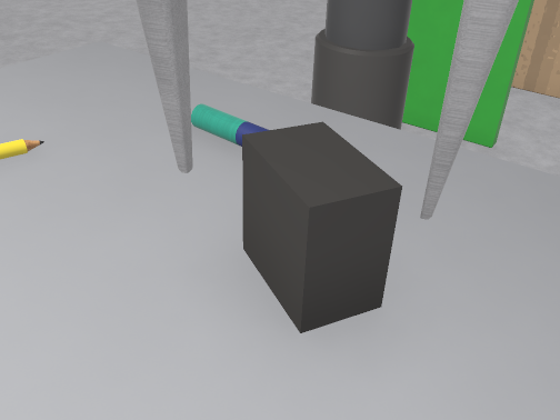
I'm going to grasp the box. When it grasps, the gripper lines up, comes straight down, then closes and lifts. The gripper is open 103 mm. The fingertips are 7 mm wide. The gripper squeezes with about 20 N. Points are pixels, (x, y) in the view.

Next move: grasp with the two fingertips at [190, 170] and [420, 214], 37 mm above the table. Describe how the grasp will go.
It's held firmly, and lifts cleanly.
